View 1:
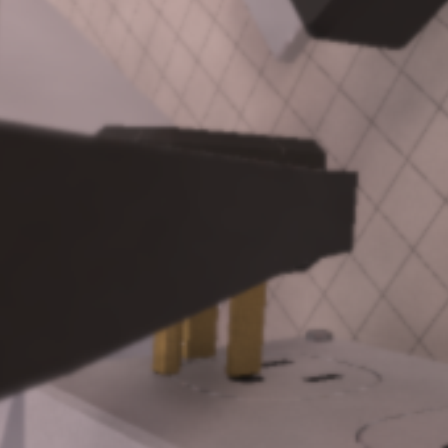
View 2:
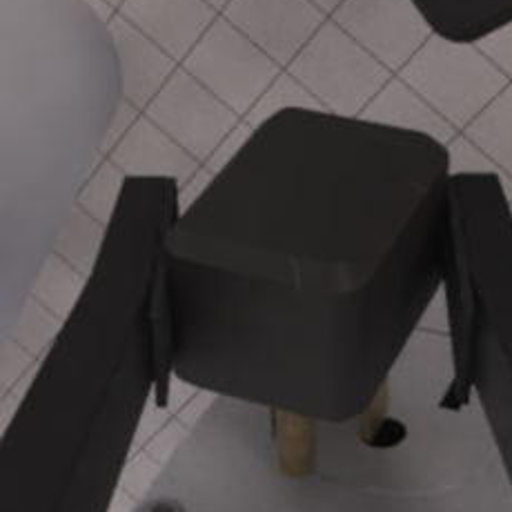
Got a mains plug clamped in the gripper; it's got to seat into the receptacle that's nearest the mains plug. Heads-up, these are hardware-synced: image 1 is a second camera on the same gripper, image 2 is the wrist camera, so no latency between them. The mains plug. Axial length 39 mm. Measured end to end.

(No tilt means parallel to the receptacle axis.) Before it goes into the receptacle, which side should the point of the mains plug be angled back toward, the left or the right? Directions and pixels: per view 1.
It should be angled back toward the right.
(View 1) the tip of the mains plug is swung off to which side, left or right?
left
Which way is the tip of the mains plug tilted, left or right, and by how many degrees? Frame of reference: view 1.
Left, 3 degrees
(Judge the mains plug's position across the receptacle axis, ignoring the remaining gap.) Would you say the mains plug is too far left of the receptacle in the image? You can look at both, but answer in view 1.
Yes
